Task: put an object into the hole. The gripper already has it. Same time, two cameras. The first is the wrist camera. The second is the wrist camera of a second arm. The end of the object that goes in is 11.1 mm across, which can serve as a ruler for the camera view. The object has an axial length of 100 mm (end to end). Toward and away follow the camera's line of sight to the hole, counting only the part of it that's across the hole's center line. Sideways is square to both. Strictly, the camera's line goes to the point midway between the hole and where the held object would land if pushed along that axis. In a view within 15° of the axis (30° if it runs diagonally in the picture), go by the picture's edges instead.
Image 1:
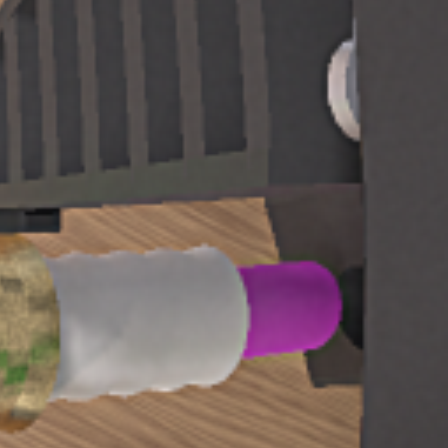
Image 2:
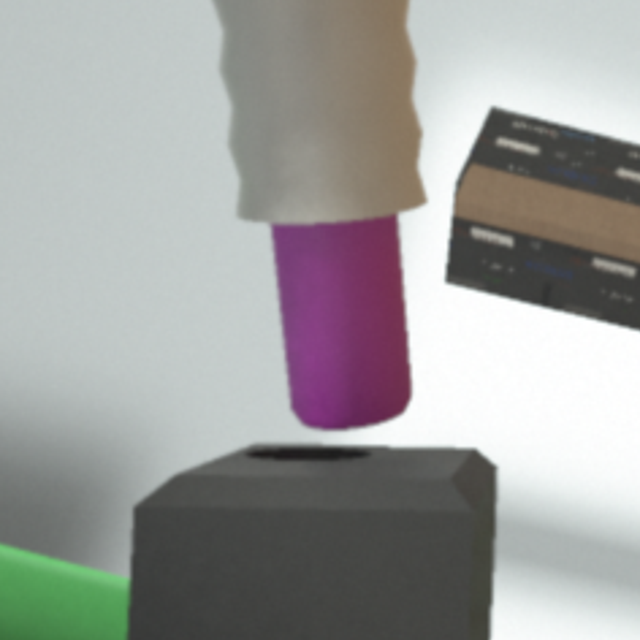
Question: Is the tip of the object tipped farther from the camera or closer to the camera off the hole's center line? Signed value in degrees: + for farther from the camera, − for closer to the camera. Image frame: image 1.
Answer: 8
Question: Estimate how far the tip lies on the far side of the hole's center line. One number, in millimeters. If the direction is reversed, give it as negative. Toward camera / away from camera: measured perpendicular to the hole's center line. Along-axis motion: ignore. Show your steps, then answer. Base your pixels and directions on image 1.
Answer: Image 1: tip at (315, 304), hole at (363, 310)
Image 2: tip at (354, 412), hole at (309, 453)
Let g be the gap along the axis, d the offset away from image 1's camera, and s the offset downward in image 1
s ≈ -3.4 mm
In image 1 it looks 5.6 mm out along the axis: 0.76 g + 0.65 d + 0.01 s = 5.6
In image 2 it looks 3.8 mm across the axis (right is positive): 1.0 d - 0.01 s = 3.8
Solving: g = 4.2 mm, d = 3.8 mm
Answer: 3.8
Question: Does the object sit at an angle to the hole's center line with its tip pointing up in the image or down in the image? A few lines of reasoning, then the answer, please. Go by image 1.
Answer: Tip at (315, 304)
30 mm back along its center line: (135, 322)
If it were straight, that would be at (132, 387)
The difference has a component of 57.9 px up in the image
At about 8.53 px/mm, that's 57.9 / 8.53 = 6.8 mm
Its back end leans asin(6.8 / 30) = 13° that way, so its tip points down in the image
Answer: Down
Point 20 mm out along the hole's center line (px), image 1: (249, 366)
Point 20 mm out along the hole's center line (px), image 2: (319, 243)
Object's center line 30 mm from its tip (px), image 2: (322, 88)
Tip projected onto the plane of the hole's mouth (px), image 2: (352, 457)
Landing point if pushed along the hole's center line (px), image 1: (337, 293)
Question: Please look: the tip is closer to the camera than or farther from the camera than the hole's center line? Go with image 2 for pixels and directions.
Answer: Closer
